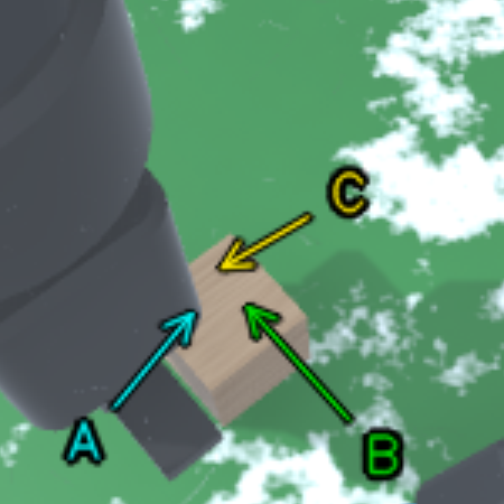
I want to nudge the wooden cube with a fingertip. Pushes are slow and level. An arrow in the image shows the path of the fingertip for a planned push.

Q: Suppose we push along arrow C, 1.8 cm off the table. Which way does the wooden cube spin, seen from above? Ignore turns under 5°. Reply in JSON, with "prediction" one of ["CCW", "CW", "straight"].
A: {"prediction": "CCW"}
